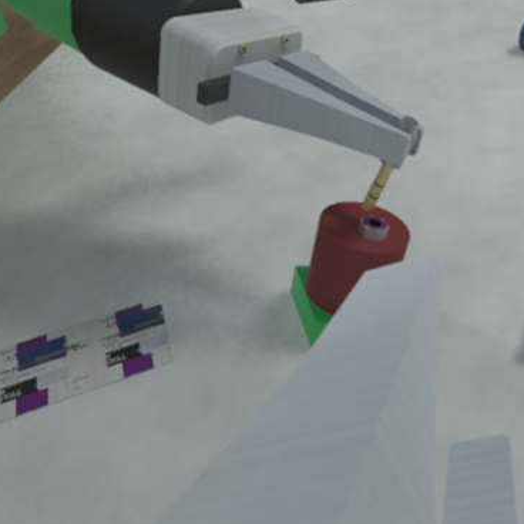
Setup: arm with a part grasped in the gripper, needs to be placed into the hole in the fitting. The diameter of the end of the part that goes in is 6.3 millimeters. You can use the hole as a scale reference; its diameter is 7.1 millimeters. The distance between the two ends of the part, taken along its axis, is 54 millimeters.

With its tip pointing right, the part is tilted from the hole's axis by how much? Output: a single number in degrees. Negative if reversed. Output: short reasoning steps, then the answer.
Tip at [366, 208]
50 mm back along its center line: [407, 128]
If it were straight, that would be at [389, 119]
The difference has a component of 19.8 px right
At about 2.12 px/mm, that's 19.8 / 2.12 = 9.3 mm
Its back end leans asin(9.3 / 50) = 11° that way, so its tip points left
=> -11
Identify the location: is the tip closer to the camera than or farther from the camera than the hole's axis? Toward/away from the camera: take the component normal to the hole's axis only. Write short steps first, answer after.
Tip at [366, 208], hole at [375, 223]
Gap along the axis ≈ 2.7 mm
Pushed straight in, it lands at [365, 213]
Its miss has a component of 7.1 px farther from the camera
Scale that way ≈ 0.97 px/mm
Offset = 7.1 / 0.97 = 7.3 mm
=> farther
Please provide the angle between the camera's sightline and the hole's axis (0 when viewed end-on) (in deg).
60°
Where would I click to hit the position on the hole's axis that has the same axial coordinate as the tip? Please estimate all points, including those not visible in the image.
[376, 218]
